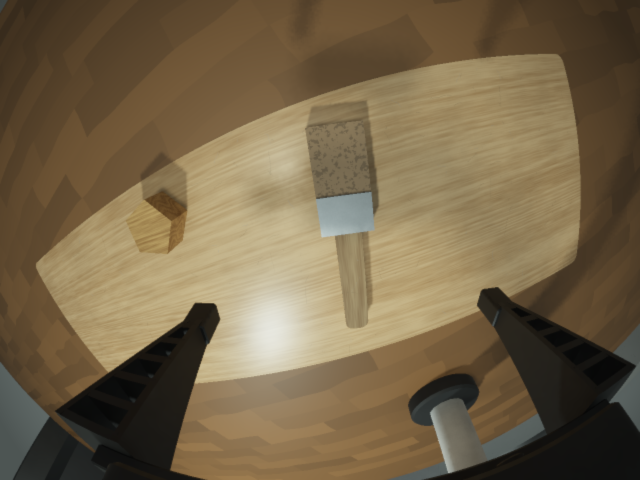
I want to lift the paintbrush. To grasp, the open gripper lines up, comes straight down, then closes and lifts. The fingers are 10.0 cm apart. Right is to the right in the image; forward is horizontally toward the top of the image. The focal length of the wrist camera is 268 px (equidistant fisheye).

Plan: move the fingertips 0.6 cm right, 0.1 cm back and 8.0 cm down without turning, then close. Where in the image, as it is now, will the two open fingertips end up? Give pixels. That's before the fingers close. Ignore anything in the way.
(269, 236) and (425, 230)

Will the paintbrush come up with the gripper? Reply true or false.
false

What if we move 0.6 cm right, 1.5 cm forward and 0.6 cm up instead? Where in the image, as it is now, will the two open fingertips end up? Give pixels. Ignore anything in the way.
(221, 287) and (508, 270)

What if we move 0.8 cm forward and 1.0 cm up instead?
(204, 310) and (497, 293)

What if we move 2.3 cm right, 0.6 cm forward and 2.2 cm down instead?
(284, 271) and (496, 259)

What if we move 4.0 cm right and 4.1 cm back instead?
(326, 384) and (513, 354)

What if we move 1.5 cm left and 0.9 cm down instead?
(192, 296) and (437, 288)

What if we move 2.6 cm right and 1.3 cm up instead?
(283, 338) and (540, 308)

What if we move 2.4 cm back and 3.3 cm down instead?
(247, 309) and (436, 300)

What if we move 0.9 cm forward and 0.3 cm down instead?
(217, 287) and (480, 274)
